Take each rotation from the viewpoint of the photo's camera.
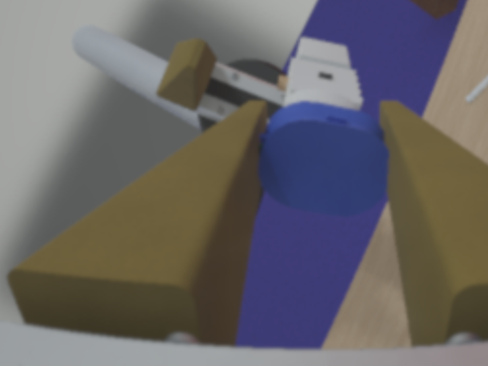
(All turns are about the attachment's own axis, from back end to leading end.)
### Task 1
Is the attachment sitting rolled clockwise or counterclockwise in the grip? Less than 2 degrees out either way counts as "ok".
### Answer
Clockwise
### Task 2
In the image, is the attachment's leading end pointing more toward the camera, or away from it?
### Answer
Away
